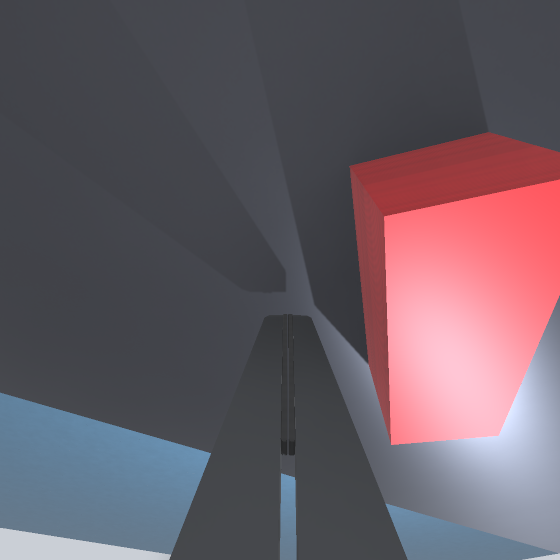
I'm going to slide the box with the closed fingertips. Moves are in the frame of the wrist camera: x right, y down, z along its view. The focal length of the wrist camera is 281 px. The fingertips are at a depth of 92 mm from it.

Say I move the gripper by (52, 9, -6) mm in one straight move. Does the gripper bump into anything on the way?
Yes

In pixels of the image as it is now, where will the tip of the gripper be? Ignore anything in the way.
(459, 353)

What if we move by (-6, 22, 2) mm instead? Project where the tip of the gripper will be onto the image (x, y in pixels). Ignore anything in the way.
(269, 385)

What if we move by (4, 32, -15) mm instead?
(305, 446)

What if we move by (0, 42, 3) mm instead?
(287, 442)
